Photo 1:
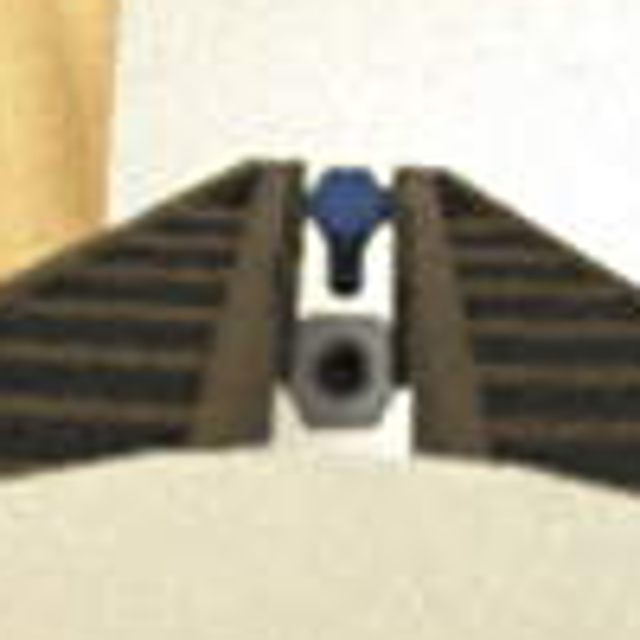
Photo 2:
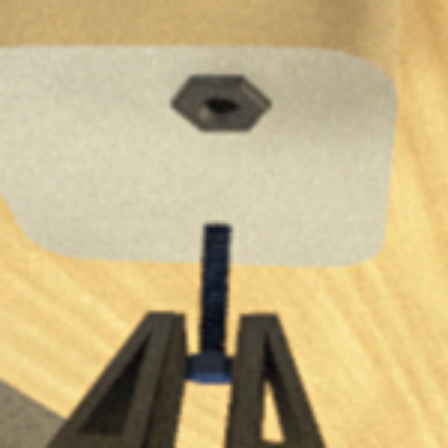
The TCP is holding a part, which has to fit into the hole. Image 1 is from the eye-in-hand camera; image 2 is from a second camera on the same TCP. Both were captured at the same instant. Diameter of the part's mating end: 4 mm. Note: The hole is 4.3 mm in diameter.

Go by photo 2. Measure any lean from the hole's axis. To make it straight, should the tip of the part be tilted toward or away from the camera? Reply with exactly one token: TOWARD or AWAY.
AWAY
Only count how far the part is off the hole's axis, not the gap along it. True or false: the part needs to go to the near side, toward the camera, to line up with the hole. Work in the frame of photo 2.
True
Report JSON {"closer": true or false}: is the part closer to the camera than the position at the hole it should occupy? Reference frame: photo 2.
{"closer": false}
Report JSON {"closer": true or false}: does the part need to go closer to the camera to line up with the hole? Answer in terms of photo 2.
{"closer": true}
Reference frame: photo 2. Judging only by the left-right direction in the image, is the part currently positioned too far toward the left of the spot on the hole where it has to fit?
No
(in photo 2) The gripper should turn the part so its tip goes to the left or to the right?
So the tip goes to the right.
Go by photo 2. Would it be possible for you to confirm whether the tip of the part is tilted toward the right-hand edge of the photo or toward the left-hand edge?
It is tilted toward the left-hand edge.
